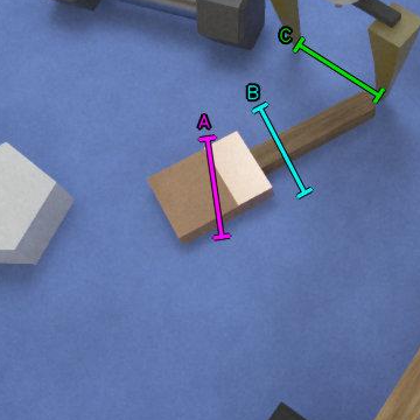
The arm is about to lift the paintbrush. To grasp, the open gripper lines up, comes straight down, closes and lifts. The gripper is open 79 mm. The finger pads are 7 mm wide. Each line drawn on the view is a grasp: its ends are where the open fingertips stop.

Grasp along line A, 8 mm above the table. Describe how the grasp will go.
It's held firmly, and lifts cleanly.
